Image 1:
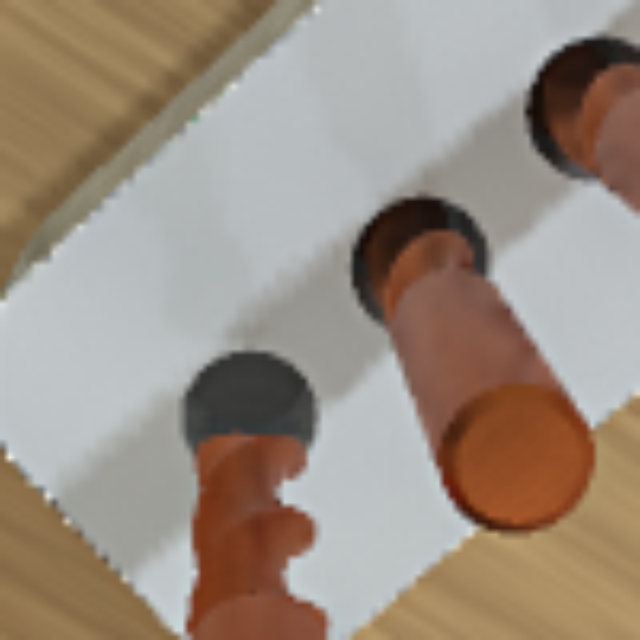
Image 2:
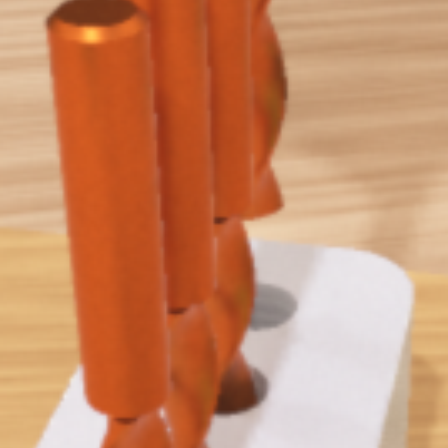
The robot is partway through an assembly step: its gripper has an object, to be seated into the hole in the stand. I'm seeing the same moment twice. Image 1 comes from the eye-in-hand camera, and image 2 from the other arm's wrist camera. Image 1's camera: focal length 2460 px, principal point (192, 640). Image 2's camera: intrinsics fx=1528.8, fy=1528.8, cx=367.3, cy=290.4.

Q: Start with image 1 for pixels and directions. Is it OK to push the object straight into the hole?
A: Yes. It's lined up and straight, so guide it straight in.
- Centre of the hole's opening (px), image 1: (249, 418)
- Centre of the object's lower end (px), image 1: (251, 458)
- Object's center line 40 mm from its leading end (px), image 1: (257, 612)
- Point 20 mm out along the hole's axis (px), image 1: (253, 476)
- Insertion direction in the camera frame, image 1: [0.01, -0.30, 0.95]
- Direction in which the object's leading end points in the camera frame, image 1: [0.01, -0.30, 0.95]
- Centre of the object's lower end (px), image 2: (255, 211)
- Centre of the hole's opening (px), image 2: (256, 306)
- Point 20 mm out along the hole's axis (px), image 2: (253, 178)
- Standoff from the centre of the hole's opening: 15.2 mm
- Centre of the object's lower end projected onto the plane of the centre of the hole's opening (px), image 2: (257, 306)
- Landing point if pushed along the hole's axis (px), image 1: (249, 415)
